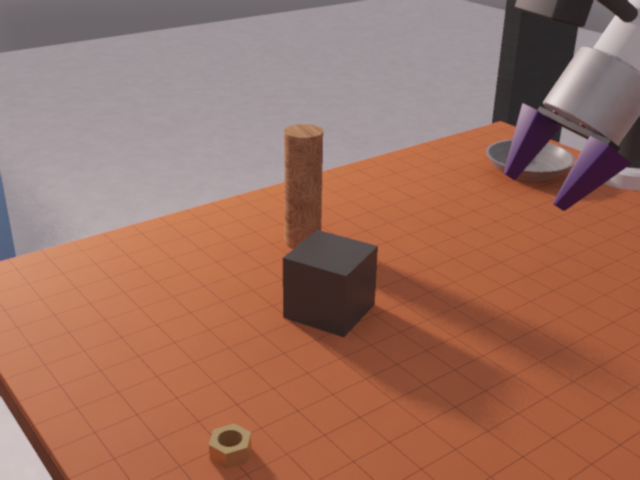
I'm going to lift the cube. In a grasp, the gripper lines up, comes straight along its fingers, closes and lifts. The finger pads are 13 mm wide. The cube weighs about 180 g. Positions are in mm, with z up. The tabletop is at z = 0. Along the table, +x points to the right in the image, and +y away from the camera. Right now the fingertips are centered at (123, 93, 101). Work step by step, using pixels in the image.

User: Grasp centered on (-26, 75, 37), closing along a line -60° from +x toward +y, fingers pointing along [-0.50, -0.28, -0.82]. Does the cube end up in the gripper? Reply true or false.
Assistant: Open fingertips: (336, 250) and (375, 282)
Their height above the table: 37 mm
Way in: clear.
The fingers overlap it by 26 mm from their tips.
They meet a corner or a slope.
That's too steep for friction to hold.
Answer: false
